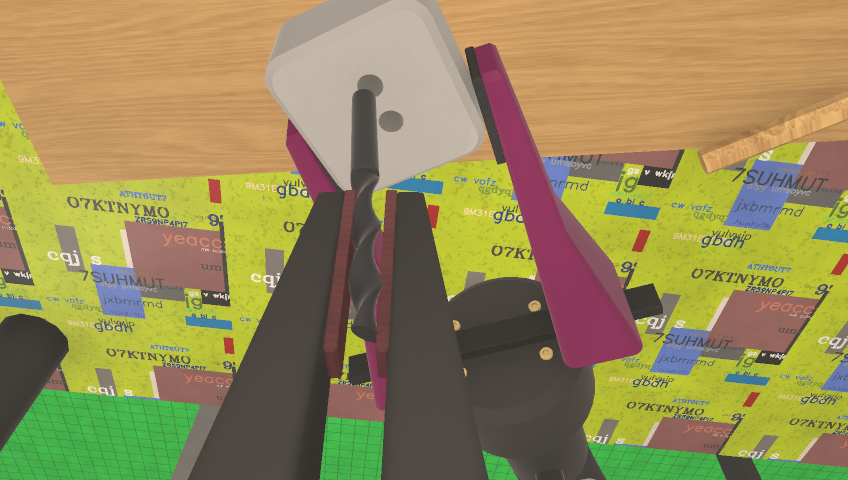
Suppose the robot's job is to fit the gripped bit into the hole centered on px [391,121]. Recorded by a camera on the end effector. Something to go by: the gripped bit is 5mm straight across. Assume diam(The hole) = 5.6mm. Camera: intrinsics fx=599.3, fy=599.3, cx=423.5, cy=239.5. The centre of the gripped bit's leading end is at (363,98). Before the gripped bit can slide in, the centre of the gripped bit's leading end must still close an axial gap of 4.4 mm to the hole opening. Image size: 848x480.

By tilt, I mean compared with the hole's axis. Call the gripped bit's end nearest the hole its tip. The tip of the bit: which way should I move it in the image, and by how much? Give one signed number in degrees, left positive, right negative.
-2.5°

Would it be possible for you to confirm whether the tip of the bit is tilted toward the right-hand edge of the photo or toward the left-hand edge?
It is tilted toward the left-hand edge.

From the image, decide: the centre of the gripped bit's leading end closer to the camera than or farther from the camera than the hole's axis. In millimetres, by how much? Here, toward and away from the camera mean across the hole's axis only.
Closer, 7.9 mm

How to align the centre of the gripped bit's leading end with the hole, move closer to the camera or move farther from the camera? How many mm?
Farther, 7.9 mm

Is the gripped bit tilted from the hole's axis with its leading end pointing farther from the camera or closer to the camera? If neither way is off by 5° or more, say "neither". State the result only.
neither

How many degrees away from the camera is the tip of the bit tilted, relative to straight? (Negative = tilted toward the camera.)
2.9°

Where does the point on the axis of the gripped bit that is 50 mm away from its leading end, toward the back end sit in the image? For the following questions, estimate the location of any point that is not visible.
(366,257)

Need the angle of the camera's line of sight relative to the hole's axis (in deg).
32.1°

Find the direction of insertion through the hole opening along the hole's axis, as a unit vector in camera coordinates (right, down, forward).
[-0.03, -0.69, 0.73]

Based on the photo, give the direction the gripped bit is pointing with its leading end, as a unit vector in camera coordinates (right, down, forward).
[-0.08, -0.65, 0.76]

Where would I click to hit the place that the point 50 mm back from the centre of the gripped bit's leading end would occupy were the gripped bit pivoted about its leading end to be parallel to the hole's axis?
(350,269)

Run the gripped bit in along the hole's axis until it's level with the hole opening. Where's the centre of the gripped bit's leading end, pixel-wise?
(364,88)

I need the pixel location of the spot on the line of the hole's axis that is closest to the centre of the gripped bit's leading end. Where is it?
(390,132)

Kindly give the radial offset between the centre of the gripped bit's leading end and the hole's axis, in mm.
10.0 mm
